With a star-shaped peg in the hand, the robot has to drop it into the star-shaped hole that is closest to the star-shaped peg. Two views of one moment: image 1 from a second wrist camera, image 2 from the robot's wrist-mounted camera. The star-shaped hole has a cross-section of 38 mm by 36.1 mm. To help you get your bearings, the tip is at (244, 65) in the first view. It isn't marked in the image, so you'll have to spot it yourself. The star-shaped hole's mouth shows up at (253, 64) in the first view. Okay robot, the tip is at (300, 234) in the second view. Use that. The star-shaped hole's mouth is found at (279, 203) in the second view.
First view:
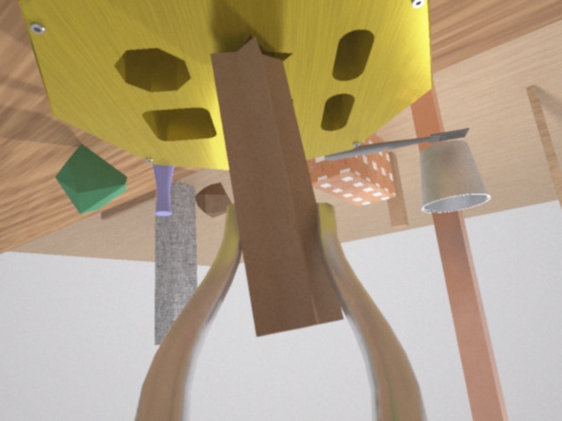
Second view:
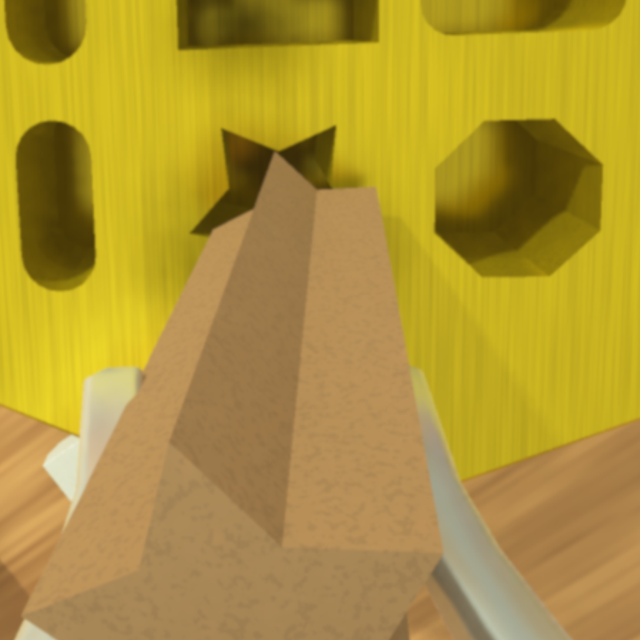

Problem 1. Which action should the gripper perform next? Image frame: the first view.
Tilt the star-shaped peg's back end 6° to the left and 3° further from the camera, pivoting on its tip. Turn it 20° anticlockwise, as seen from its back end. Move the star-shaped peg 4.1 mm to the right and 5.5 mm further from the camera. Then push it straight in.
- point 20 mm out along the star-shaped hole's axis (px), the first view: (256, 101)
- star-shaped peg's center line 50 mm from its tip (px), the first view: (263, 162)
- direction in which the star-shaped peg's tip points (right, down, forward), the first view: [-0.19, -0.93, 0.31]
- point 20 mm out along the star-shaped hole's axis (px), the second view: (284, 224)
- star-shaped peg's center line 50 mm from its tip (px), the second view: (287, 325)
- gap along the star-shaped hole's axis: 4.3 mm
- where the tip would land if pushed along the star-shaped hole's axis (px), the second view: (298, 229)
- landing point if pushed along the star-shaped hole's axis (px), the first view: (244, 57)
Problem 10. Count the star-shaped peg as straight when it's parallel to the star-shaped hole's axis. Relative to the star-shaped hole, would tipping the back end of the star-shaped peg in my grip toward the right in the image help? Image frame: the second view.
Yes
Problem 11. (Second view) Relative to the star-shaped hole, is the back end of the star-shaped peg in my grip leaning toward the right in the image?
No
